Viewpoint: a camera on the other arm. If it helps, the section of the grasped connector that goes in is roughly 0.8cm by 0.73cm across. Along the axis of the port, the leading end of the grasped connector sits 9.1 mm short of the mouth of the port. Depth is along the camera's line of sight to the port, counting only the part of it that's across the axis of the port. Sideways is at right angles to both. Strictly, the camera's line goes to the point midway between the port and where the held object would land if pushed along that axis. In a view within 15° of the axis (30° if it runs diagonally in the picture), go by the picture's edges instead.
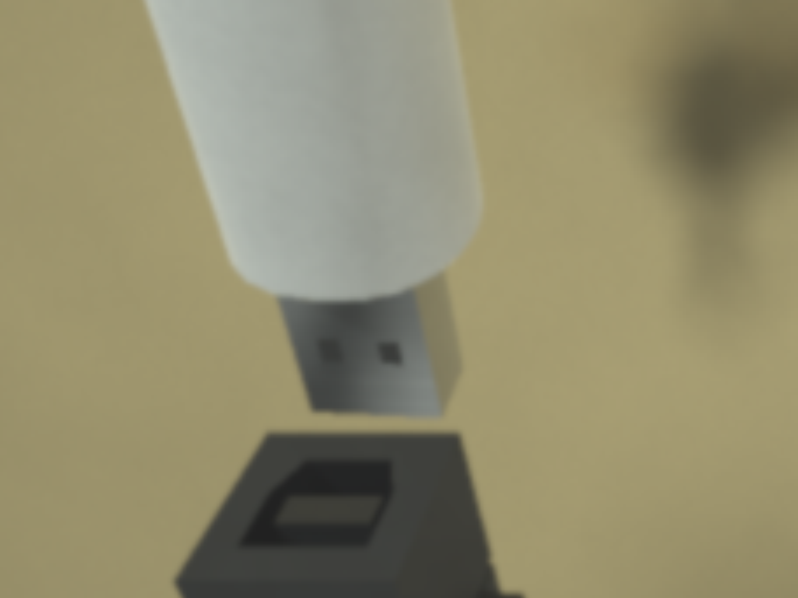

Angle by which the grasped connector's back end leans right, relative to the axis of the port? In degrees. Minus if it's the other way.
1
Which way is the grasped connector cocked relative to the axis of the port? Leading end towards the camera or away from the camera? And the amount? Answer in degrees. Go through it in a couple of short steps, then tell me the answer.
Leading end at (397, 376)
20 mm back along its center line: (335, 117)
If it were straight, that would be at (320, 104)
The difference has a component of 14.5 px towards the camera
At about 8.05 px/mm, that's 14.5 / 8.05 = 1.8 mm
Its back end leans asin(1.8 / 20) = 5° that way, so its leading end points away from the camera
Answer: away, 5 degrees
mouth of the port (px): (326, 501)
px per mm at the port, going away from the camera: 10.0
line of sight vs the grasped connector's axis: 47 degrees
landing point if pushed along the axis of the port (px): (426, 477)
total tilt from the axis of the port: 5 degrees
